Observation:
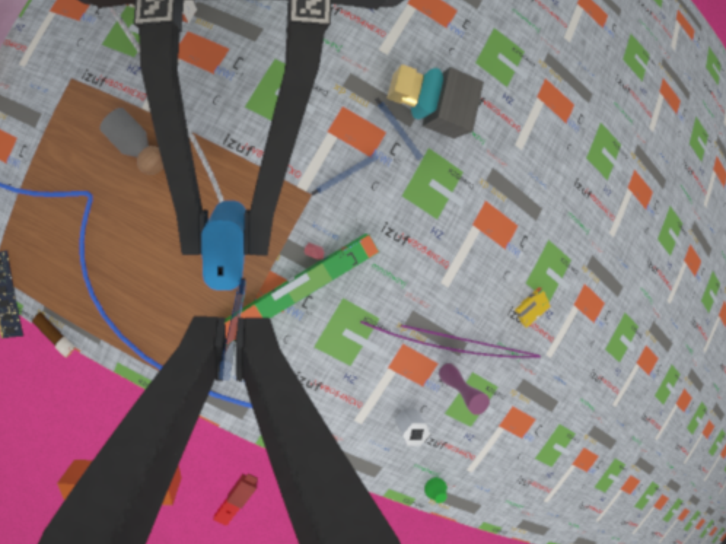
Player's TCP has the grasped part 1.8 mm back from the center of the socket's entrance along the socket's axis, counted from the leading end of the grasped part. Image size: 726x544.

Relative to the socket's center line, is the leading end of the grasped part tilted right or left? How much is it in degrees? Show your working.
Leading end at [242, 281]
50 mm back along its center line: [230, 343]
If it were straight, that would be at [237, 341]
The difference has a component of 6.6 px left
At about 3.24 px/mm, that's 6.6 / 3.24 = 2.0 mm
Its back end leans asin(2.0 / 50) = 2° that way, so its leading end points right
Answer: 2° right
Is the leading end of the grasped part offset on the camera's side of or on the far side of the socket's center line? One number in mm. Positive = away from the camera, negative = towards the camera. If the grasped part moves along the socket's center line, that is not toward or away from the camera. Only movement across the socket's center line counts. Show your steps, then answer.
Leading end at [242, 281], socket at [220, 271]
Gap along the axis ≈ 1.8 mm
Pushed straight in, it lands at [243, 280]
Its miss has a component of 5.0 px away from the camera
Scale that way ≈ 2.23 px/mm
Offset = 5.0 / 2.23 = 2.2 mm
Answer: 2.2
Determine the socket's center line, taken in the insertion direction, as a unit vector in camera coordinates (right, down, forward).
[-0.09, -0.43, 0.90]
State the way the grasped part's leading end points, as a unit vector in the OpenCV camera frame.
[-0.04, -0.45, 0.89]
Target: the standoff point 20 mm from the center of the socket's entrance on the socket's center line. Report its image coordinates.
[215, 289]
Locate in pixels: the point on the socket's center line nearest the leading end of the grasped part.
[220, 272]
